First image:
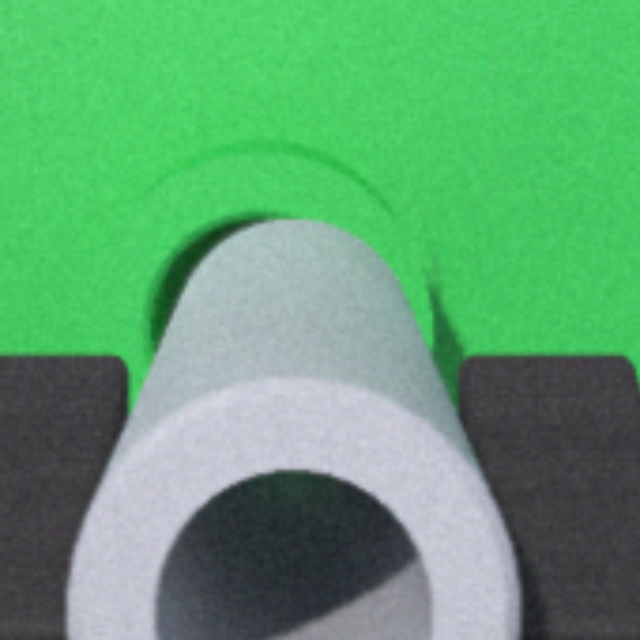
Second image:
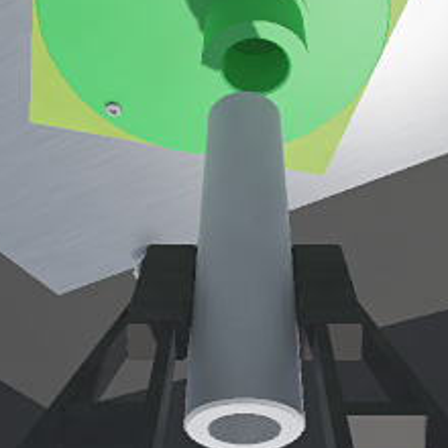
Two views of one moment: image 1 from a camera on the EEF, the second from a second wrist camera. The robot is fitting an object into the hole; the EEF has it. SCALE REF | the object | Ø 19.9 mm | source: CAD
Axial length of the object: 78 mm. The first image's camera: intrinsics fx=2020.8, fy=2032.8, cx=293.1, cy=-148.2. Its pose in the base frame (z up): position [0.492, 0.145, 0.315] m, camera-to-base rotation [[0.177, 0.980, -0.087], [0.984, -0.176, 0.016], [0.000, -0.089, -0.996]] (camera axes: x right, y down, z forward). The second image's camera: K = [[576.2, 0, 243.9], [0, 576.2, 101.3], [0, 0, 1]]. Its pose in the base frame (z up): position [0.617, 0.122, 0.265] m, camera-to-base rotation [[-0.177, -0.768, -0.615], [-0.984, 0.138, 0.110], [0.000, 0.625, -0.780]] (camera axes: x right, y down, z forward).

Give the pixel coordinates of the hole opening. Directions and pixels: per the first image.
(258, 329)

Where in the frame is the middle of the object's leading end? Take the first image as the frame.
(293, 342)

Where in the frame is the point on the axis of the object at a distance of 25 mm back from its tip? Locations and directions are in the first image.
(293, 396)

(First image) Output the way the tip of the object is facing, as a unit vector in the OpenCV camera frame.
[0.00, 0.09, 1.00]

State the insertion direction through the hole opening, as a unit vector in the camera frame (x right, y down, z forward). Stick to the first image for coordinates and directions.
[0.00, 0.09, 1.00]

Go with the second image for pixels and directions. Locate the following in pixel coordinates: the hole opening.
(255, 68)

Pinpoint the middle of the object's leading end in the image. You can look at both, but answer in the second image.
(244, 120)

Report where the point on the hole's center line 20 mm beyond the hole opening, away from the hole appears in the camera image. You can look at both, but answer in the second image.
(256, 111)

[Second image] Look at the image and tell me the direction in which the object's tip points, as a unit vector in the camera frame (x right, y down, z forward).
[0.00, -0.63, 0.78]

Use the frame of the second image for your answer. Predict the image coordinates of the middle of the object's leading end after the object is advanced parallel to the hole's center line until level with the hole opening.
(244, 73)

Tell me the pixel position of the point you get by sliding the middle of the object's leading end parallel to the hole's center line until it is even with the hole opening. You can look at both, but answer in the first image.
(293, 306)

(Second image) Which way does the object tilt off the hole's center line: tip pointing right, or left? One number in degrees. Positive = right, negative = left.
0

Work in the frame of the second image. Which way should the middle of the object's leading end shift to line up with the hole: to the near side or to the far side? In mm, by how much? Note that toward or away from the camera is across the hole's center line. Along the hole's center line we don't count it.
2.0 mm to the near side

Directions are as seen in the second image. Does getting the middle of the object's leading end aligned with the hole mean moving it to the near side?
yes
